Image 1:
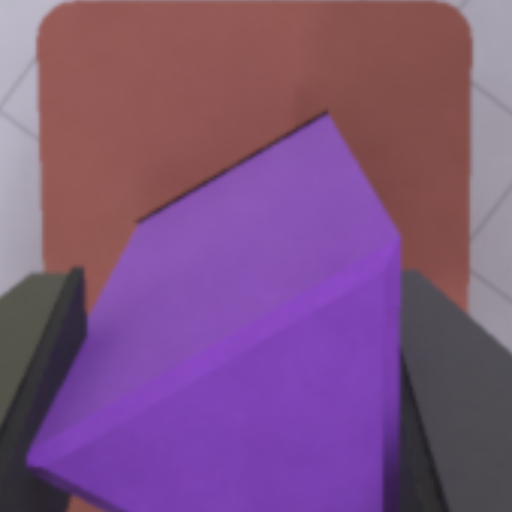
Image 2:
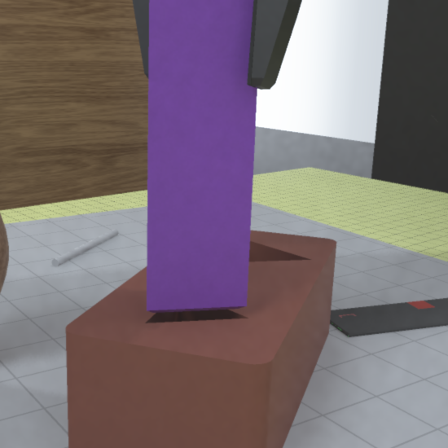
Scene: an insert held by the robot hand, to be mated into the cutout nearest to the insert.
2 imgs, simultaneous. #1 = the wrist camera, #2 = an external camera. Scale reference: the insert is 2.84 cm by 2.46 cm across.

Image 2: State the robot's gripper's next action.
It's lined up and straight, so guide it straight in.
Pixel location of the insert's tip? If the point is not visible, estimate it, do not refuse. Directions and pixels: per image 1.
(265, 221)
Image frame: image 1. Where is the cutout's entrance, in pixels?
(264, 220)
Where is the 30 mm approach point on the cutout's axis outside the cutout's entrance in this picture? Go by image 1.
(265, 265)
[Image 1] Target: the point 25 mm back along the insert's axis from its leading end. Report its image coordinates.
(265, 258)
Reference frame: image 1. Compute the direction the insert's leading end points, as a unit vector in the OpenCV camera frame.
[-0.05, -0.13, 0.99]
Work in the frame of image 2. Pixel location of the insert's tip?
(191, 301)
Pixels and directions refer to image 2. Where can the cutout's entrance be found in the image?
(191, 309)
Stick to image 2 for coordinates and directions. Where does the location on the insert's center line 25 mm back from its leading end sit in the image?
(193, 217)
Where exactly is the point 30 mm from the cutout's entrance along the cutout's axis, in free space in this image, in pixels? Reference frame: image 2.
(194, 208)
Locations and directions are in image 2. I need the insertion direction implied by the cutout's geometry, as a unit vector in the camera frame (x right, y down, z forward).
[-0.02, 0.96, 0.28]
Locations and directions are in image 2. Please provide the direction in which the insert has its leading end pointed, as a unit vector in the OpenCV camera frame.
[-0.02, 0.96, 0.28]
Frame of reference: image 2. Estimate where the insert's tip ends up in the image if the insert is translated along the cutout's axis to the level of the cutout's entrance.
(191, 309)
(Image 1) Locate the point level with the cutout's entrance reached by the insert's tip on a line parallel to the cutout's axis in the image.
(265, 218)
